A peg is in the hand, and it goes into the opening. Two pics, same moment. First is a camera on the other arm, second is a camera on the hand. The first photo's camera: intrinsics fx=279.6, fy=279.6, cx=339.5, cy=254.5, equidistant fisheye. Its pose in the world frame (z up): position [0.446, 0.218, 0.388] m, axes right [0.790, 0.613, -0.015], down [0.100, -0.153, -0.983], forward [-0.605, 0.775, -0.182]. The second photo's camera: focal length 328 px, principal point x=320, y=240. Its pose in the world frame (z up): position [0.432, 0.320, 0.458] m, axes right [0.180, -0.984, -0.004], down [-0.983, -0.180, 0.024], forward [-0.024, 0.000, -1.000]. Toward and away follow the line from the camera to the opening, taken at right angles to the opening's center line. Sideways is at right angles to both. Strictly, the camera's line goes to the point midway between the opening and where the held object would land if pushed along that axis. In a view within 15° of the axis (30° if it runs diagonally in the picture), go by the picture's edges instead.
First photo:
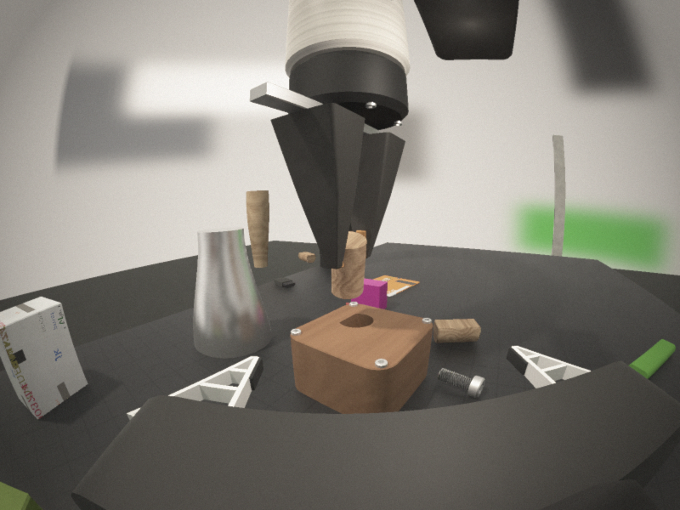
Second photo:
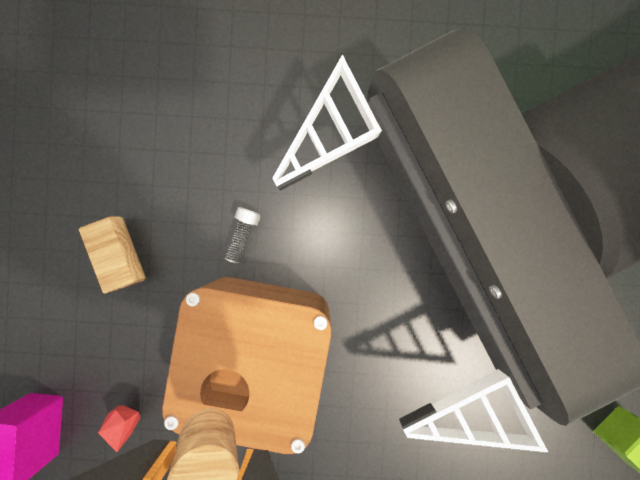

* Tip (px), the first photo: x=346, y=289
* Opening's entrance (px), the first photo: x=356, y=320
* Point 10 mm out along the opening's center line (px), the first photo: x=356, y=305
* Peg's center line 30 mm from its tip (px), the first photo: x=348, y=246
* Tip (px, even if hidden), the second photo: x=207, y=435
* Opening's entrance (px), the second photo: x=224, y=393
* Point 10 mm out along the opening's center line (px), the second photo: x=217, y=405
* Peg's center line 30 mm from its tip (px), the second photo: x=204, y=476
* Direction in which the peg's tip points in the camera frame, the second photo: [-0.29, 0.16, 0.94]
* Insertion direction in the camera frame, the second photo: [0.00, -0.02, 1.00]
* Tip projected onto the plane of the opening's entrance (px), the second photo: x=222, y=409
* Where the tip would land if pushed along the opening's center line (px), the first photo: x=347, y=317
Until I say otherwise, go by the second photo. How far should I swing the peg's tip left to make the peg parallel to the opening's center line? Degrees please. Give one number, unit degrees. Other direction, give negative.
-10
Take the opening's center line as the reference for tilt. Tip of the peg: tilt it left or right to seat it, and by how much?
Right by 10°
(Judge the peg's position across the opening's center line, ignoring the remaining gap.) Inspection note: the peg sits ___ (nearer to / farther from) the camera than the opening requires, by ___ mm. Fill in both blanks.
Farther from, 6.5 mm
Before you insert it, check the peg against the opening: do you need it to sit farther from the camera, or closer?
Closer
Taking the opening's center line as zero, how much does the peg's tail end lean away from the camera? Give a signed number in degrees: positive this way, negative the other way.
-18
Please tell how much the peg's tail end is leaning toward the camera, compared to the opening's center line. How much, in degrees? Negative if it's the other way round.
+18
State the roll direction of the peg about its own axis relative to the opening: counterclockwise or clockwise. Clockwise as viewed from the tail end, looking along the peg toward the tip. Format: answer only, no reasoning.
Counterclockwise
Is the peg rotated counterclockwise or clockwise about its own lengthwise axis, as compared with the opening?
Counterclockwise
